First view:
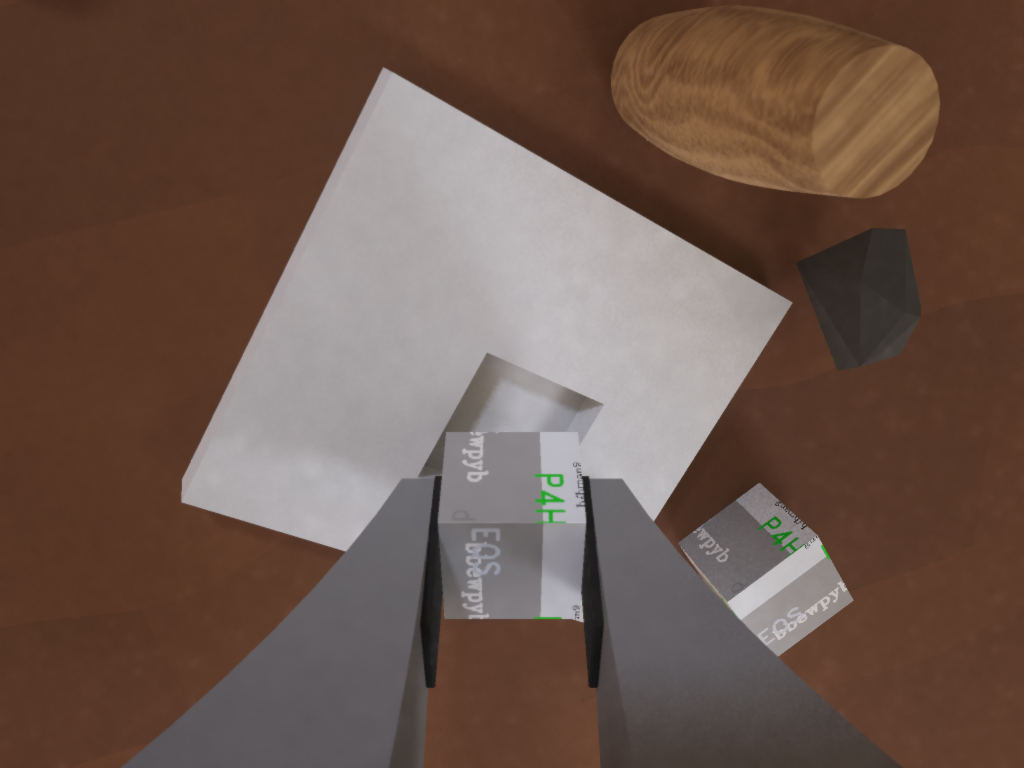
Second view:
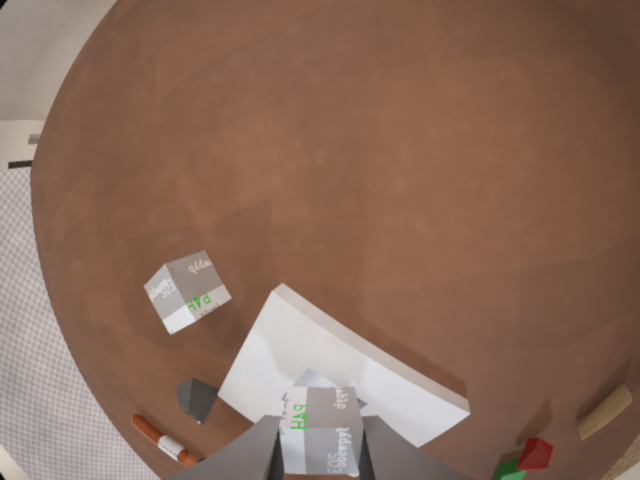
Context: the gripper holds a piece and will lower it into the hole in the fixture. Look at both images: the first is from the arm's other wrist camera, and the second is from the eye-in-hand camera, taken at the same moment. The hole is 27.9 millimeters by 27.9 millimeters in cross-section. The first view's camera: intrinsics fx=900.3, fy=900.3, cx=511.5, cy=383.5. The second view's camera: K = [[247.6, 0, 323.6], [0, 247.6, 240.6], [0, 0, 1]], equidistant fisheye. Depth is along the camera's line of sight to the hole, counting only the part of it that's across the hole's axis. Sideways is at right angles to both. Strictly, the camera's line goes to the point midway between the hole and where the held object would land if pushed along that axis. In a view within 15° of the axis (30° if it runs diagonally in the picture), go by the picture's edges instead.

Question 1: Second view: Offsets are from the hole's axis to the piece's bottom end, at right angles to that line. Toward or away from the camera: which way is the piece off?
Toward the camera
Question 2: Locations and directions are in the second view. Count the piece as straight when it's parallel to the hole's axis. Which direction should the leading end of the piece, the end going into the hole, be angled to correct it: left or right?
right
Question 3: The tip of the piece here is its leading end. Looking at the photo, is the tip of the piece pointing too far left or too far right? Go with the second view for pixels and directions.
It's pointing too far left.
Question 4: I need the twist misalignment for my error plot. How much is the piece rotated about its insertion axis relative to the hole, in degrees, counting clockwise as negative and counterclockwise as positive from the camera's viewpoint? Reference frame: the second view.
32°
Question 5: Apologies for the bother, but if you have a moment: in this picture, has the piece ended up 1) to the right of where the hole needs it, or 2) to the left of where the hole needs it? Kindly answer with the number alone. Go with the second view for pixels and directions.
1
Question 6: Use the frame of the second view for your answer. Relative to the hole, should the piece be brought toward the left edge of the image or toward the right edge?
It should be brought toward the left edge.
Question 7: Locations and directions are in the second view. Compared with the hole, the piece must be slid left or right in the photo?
Left
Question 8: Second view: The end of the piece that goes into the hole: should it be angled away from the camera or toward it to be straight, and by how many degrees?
Toward the camera, 16°
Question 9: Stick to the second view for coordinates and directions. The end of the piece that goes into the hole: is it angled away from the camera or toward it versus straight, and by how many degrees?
Away from the camera, 16°
